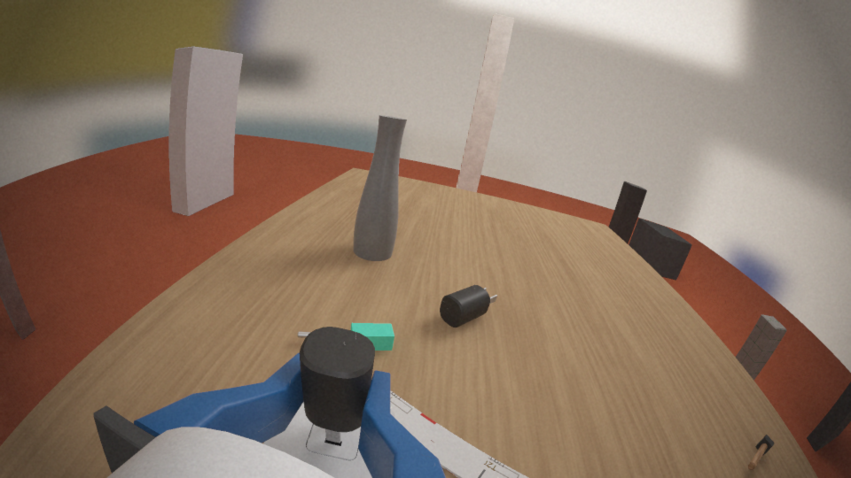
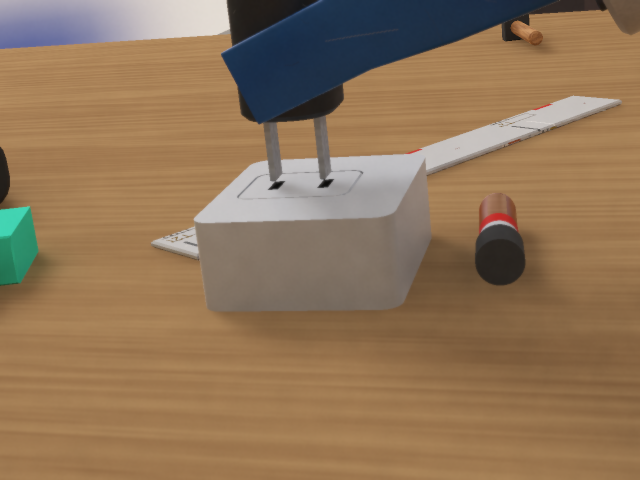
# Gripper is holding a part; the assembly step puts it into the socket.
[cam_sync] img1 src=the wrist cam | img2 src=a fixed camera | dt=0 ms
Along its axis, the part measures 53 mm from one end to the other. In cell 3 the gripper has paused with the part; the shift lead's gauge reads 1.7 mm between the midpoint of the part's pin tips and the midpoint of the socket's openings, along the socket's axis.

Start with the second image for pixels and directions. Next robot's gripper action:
It's lined up and straight, so slide it straight in.
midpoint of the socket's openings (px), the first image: (336, 430)
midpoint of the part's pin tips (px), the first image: (336, 429)
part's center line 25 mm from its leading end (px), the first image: (336, 397)
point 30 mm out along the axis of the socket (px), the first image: (336, 392)
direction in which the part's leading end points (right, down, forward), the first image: [-0.19, 0.90, 0.39]
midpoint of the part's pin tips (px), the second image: (301, 177)
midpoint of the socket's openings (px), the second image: (301, 184)
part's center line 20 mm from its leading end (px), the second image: (292, 98)
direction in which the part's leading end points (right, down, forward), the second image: [0.11, 0.95, 0.30]
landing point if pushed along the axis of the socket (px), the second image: (301, 184)
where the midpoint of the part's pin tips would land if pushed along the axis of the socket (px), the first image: (336, 431)
